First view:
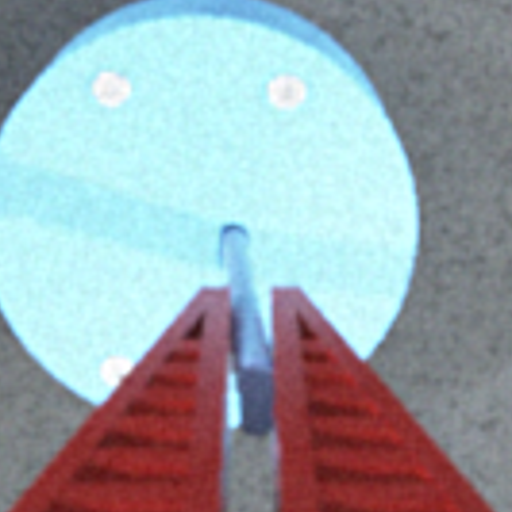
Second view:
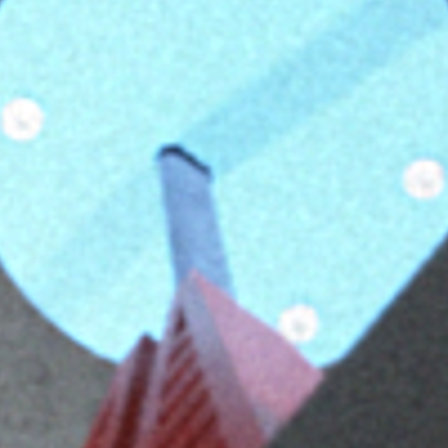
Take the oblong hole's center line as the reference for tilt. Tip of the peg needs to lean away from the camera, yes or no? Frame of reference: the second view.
Yes

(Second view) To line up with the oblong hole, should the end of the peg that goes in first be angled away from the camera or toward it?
away

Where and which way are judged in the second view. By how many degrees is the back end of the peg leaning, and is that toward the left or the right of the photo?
5.1°, toward the right.
